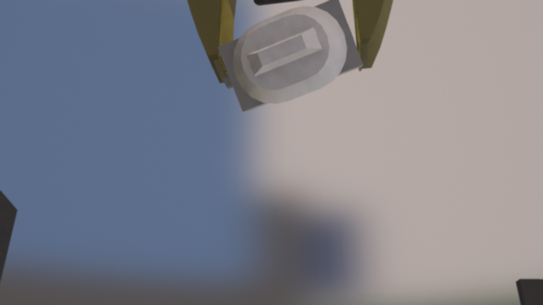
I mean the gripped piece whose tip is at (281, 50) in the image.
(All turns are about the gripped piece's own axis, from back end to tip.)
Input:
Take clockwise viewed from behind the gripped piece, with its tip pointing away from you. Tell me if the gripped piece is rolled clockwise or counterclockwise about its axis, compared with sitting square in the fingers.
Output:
clockwise
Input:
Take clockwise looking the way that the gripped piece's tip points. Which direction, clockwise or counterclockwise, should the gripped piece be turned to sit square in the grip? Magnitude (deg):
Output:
16° counterclockwise
